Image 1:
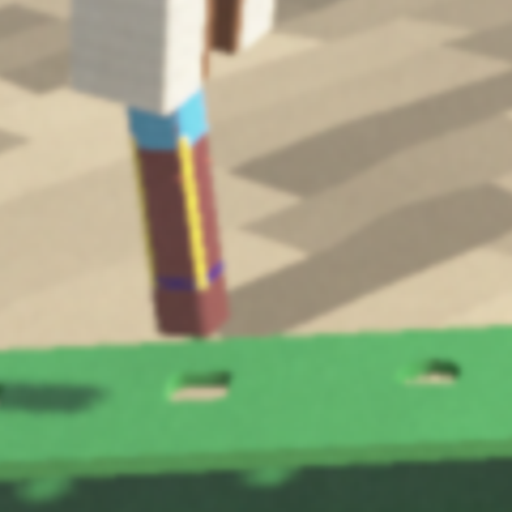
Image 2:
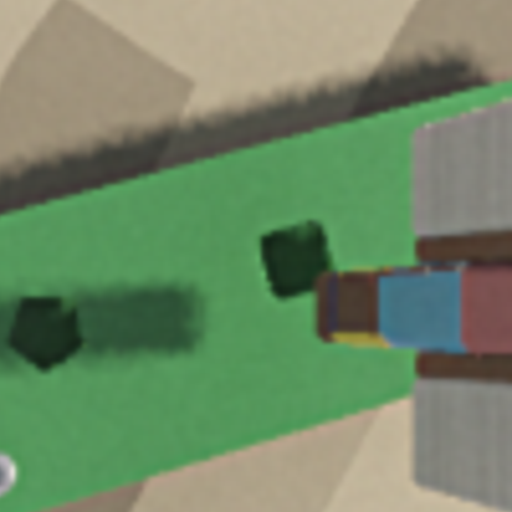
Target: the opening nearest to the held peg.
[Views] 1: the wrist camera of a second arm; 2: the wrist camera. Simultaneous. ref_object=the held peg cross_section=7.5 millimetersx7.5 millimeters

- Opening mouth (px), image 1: (198, 384)
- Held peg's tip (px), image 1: (193, 324)
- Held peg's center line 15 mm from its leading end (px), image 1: (178, 212)
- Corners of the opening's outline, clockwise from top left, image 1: (172, 372), (232, 369), (224, 397), (163, 399)
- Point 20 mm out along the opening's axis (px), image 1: (179, 240)
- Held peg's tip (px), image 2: (349, 307)
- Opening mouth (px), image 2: (296, 260)
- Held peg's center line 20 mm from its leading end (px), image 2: (403, 307)
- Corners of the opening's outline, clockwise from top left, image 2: (255, 235), (320, 217), (338, 284), (273, 302)
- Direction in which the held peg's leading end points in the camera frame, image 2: [-0.28, 0.00, 0.96]
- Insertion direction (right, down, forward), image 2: [-0.28, 0.00, 0.96]
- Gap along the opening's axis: 11.2 mm
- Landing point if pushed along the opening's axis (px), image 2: (323, 307)
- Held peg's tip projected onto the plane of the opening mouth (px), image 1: (204, 405)
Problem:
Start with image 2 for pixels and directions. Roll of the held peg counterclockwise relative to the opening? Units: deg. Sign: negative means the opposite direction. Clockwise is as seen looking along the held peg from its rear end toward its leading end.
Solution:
-16
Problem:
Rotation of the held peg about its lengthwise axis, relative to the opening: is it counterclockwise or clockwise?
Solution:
Clockwise
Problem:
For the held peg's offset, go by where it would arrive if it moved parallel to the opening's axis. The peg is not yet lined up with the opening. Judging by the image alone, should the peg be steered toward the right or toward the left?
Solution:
Toward the left
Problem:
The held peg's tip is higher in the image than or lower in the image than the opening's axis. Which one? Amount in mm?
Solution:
5.3 mm lower
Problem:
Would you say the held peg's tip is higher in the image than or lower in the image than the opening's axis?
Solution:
Lower
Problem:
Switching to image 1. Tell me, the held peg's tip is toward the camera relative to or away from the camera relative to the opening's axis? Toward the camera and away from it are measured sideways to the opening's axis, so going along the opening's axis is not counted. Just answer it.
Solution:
Toward
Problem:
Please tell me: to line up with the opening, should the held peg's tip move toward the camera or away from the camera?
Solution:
Away
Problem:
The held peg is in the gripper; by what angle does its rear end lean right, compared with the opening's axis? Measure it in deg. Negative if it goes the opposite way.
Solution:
0
